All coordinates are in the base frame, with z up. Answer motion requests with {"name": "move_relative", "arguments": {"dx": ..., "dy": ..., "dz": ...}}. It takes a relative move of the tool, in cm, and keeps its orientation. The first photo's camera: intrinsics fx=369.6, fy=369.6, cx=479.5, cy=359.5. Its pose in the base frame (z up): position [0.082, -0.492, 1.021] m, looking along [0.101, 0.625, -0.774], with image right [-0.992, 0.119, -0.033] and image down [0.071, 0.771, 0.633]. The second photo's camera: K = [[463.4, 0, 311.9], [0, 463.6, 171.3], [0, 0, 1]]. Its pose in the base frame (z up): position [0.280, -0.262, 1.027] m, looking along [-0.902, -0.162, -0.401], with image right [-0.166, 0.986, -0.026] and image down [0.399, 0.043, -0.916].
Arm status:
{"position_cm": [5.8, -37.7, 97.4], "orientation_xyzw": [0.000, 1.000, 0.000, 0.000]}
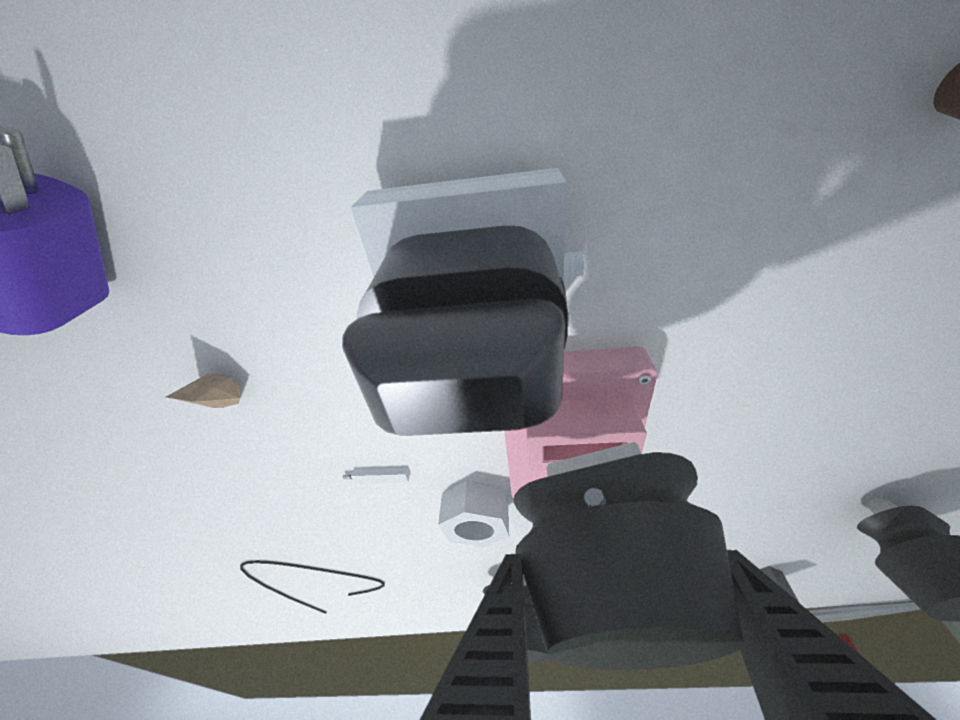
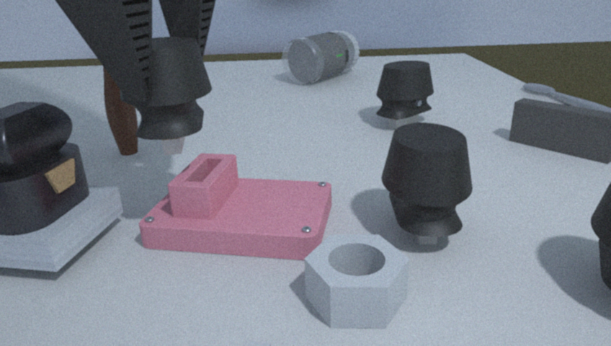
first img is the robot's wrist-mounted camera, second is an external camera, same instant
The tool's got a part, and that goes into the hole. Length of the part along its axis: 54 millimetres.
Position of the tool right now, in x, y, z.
[5.8, -37.7, 97.4]
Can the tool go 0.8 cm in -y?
{"name": "move_relative", "arguments": {"dx": 0.0, "dy": -0.8, "dz": 0.0}}
